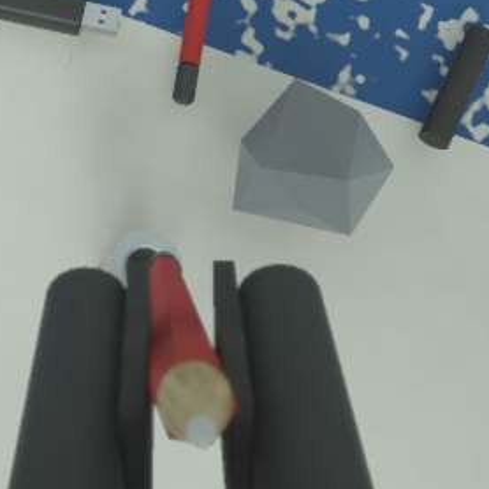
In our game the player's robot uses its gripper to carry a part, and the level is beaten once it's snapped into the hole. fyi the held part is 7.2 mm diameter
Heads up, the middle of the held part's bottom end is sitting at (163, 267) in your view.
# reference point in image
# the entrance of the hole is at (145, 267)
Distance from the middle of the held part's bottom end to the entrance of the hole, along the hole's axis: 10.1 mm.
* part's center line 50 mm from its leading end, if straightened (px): (207, 243)
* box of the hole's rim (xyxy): [125, 247, 165, 289]
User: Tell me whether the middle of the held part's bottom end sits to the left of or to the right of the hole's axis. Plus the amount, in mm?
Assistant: right, 2.8 mm
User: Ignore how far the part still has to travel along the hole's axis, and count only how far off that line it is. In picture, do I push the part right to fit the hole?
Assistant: No
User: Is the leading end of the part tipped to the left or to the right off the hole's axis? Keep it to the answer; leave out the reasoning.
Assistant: right
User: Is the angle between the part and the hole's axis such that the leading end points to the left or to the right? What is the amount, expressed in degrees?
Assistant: right, 7°
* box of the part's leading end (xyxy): [152, 255, 175, 279]
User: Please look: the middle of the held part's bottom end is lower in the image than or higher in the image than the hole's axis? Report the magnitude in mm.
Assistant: lower, 0.6 mm
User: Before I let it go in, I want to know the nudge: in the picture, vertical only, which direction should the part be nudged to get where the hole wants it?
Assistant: Up
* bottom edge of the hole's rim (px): (145, 289)
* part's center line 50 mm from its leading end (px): (170, 296)
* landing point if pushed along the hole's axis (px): (157, 270)
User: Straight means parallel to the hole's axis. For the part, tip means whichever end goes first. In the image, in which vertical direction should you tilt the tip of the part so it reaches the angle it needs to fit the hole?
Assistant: Down
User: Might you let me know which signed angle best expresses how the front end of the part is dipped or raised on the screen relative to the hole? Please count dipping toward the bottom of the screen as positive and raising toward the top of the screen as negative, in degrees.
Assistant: -10°
